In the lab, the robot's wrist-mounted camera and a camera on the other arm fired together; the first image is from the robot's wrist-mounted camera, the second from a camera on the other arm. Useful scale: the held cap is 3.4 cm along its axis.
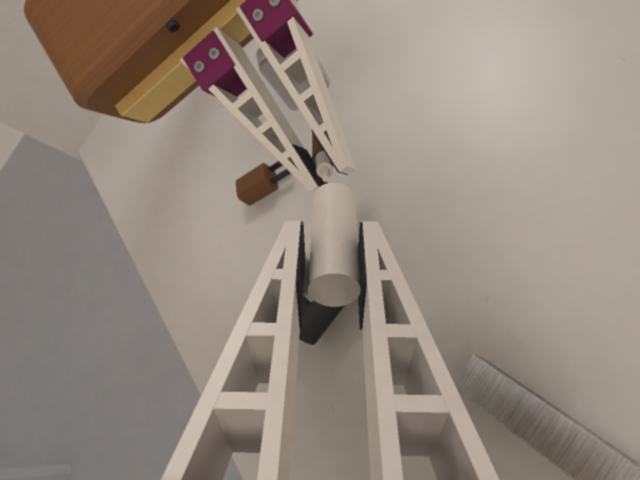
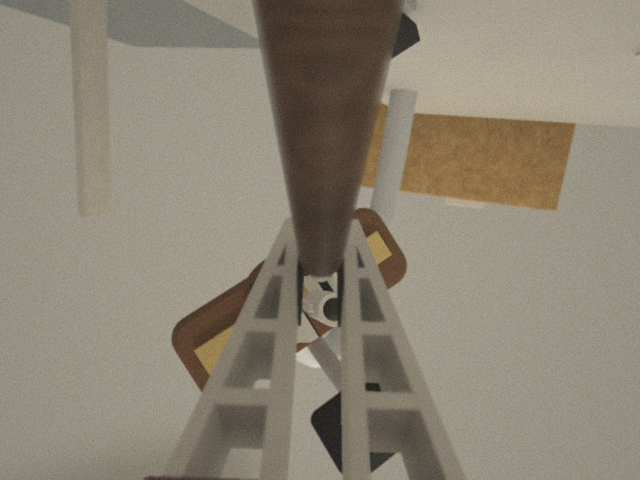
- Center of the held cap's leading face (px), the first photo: (334, 198)
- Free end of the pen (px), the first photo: (325, 178)
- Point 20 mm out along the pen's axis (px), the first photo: (327, 201)
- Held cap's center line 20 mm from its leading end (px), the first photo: (334, 247)
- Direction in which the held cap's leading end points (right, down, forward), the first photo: [0.02, -0.69, 0.72]
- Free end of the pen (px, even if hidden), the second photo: (320, 276)
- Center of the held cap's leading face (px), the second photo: (334, 309)
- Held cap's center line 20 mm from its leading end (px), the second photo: (323, 306)
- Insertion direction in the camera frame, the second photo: [0.00, -0.29, -0.96]
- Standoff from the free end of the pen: 33.8 mm
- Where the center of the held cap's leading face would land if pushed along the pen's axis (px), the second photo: (339, 293)
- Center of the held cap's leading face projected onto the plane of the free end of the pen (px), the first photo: (329, 161)

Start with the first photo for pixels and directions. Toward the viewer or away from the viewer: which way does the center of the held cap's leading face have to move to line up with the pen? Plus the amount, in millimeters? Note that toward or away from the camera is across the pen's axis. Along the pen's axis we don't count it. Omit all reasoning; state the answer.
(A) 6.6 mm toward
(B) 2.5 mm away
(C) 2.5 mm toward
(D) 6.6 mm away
D

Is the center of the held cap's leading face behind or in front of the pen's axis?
In front

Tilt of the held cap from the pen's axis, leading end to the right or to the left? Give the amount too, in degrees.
4 degrees right

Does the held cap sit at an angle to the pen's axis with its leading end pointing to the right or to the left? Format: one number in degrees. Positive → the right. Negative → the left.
4

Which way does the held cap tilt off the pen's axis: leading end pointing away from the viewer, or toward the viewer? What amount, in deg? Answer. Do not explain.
14 degrees toward

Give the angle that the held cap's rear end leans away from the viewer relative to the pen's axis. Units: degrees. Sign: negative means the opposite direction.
14

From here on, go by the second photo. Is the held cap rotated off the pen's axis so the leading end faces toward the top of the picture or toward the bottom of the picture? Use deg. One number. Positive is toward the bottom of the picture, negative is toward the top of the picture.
11

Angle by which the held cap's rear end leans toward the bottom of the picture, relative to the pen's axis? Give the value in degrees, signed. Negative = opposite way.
-11
